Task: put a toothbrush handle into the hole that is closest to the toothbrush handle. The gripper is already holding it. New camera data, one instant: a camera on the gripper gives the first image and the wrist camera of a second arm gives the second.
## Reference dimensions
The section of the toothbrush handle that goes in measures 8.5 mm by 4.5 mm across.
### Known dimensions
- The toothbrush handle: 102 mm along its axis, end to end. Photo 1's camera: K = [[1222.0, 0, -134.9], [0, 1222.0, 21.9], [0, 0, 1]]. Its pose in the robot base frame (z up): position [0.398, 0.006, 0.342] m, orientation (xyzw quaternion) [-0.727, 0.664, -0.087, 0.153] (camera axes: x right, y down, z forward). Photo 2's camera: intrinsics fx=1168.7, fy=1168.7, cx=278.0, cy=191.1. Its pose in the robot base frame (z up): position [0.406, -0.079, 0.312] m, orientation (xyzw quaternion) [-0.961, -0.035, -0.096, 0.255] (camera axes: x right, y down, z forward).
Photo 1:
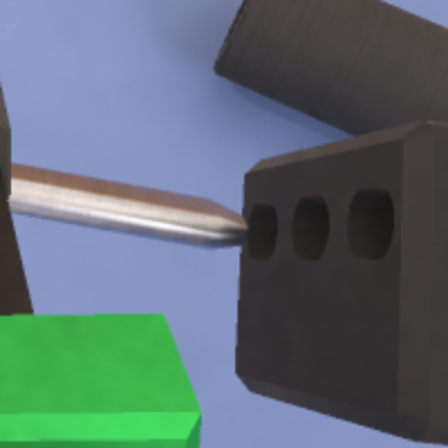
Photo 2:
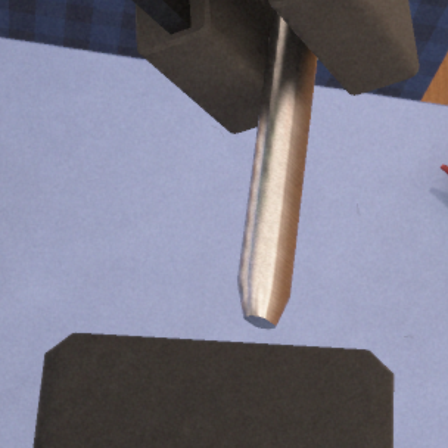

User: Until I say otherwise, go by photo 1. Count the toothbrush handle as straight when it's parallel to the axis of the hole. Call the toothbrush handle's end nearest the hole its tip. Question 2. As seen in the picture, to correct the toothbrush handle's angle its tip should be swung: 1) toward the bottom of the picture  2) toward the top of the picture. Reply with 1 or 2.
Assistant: 2

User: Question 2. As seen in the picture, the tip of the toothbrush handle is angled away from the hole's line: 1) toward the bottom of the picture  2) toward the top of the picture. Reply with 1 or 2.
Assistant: 1

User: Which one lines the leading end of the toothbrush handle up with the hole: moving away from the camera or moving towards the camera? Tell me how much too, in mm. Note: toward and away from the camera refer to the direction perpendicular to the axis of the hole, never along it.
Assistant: 1.5 mm away

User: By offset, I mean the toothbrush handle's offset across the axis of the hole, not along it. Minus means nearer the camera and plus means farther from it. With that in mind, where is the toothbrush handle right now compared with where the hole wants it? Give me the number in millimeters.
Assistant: -1.5 mm

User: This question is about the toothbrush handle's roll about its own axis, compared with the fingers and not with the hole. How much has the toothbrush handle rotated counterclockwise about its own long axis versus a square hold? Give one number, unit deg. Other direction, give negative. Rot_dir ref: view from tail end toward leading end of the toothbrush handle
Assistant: 0.3

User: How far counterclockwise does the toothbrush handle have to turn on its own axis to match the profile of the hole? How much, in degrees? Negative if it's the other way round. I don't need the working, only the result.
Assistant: 29.4
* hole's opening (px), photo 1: (309, 227)
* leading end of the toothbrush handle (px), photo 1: (241, 229)
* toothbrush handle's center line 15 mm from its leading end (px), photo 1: (120, 207)
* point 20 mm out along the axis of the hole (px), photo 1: (149, 209)
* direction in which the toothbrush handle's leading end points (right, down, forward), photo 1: [0.98, 0.18, 0.00]
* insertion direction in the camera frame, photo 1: [0.99, 0.11, 0.01]
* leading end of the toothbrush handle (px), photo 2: (259, 322)
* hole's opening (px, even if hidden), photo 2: (266, 402)
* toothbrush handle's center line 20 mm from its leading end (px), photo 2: (279, 165)
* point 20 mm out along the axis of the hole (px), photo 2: (274, 237)
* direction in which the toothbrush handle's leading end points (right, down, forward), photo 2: [-0.11, 0.91, -0.39]
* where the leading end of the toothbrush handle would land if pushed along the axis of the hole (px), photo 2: (256, 399)
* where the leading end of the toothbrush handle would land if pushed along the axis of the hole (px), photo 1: (313, 237)
